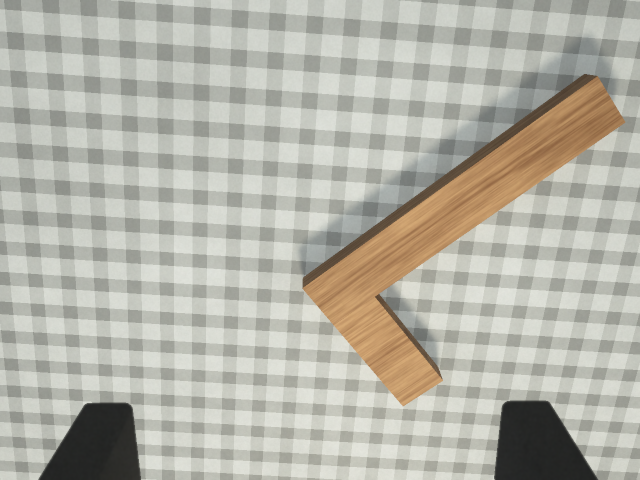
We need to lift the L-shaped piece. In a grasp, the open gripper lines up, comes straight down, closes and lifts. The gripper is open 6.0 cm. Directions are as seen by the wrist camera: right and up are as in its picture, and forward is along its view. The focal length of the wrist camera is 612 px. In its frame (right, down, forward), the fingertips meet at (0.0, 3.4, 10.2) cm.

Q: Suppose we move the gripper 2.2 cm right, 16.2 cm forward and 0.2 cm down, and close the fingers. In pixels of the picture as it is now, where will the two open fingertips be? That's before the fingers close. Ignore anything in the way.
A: (300, 323) and (438, 322)

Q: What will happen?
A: It's held firmly, and lifts cleanly.

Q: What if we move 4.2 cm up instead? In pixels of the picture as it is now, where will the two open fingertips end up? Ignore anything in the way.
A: (137, 188) and (497, 187)

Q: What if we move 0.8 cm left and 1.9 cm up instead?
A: (86, 326) and (446, 325)

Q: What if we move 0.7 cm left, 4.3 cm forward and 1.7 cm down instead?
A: (162, 453) and (415, 451)

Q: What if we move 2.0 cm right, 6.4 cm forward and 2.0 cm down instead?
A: (281, 439) and (501, 438)
